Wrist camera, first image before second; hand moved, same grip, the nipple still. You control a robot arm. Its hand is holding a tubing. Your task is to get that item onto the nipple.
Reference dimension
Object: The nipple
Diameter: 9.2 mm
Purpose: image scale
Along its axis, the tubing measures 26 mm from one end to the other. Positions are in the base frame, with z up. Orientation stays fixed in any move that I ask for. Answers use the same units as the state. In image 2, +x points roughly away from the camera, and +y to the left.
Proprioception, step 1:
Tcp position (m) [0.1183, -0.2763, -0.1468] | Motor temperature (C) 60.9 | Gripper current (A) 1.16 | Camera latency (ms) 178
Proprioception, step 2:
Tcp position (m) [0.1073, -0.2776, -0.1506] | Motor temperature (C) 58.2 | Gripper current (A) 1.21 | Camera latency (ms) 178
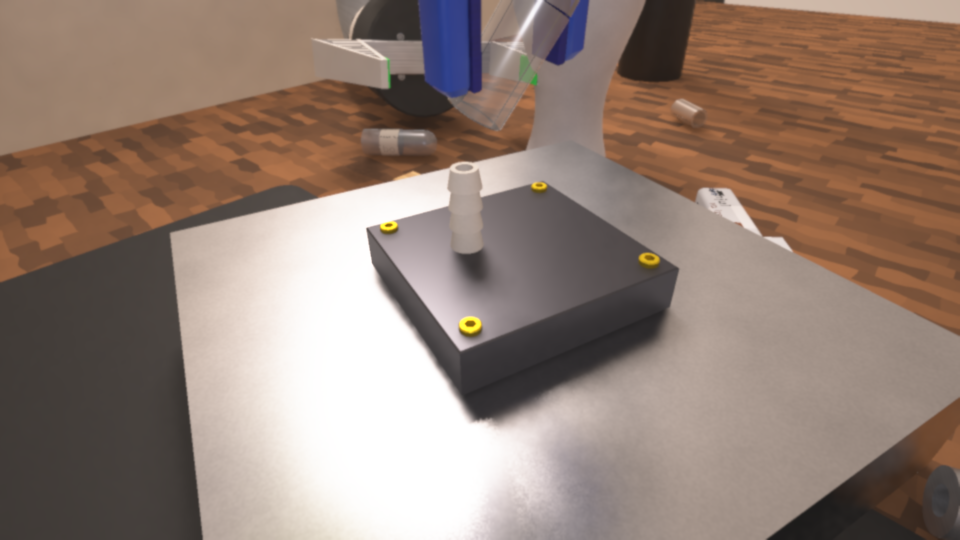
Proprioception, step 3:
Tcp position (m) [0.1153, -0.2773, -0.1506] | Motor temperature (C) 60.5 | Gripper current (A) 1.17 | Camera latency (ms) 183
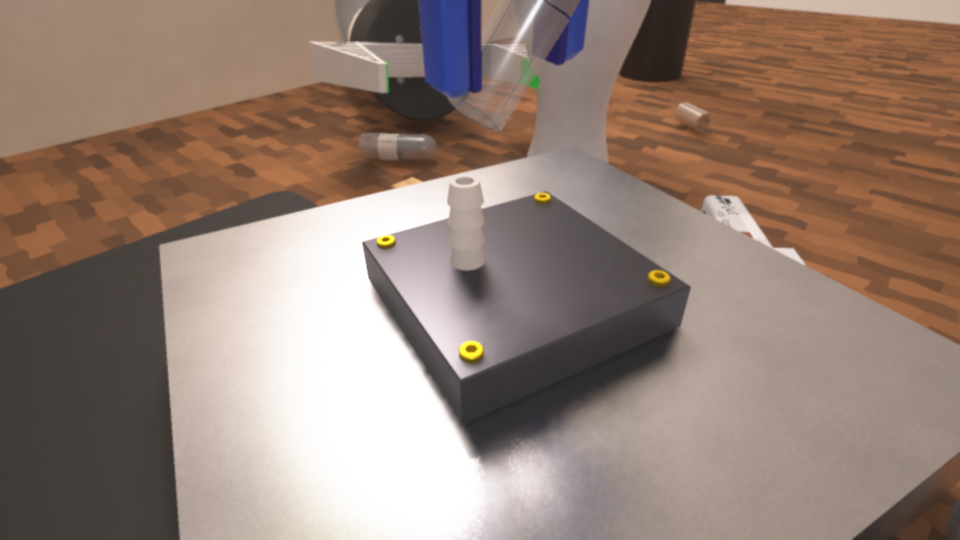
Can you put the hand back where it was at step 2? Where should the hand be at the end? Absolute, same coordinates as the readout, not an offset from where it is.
[0.1073, -0.2776, -0.1506]

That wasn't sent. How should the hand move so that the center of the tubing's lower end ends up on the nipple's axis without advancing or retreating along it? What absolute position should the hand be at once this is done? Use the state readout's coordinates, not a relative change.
[0.1183, -0.2746, -0.1506]

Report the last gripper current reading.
1.17 A

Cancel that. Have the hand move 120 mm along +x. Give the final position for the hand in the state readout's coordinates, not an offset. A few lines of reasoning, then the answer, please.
Now at [0.1153, -0.2773, -0.1506]
Move by [0.1200, 0.0000, 0.0000]
x: 0.1153 + 0.1200 = 0.2353
y: -0.2773 + 0.0000 = -0.2773
z: -0.1506 + 0.0000 = -0.1506
Answer: [0.2353, -0.2773, -0.1506]
